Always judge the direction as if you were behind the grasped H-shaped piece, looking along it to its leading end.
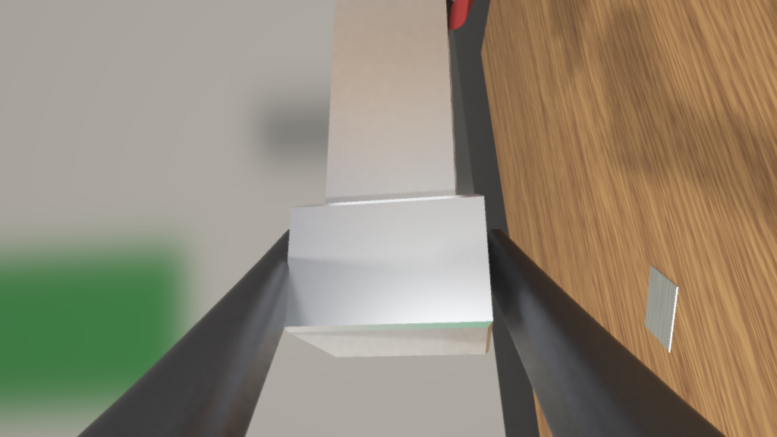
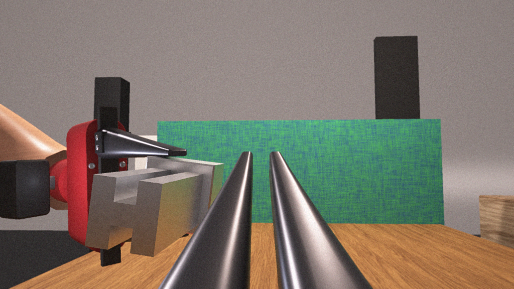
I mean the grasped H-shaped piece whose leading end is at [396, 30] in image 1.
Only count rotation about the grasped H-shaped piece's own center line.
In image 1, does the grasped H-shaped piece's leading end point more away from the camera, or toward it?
away
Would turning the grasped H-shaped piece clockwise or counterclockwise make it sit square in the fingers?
clockwise
